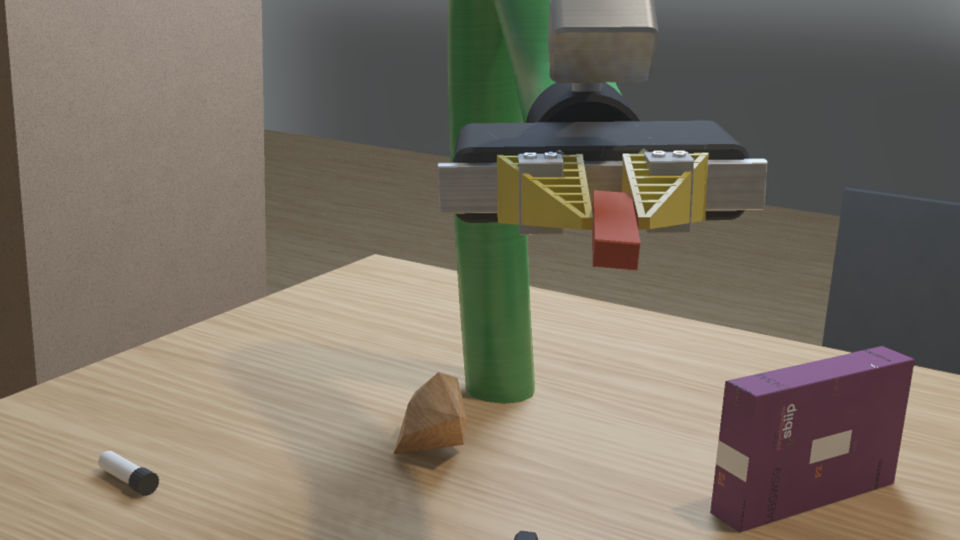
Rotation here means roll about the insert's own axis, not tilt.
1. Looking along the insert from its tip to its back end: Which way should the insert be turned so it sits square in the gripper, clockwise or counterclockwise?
Counterclockwise
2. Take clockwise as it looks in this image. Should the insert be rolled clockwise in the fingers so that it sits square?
No
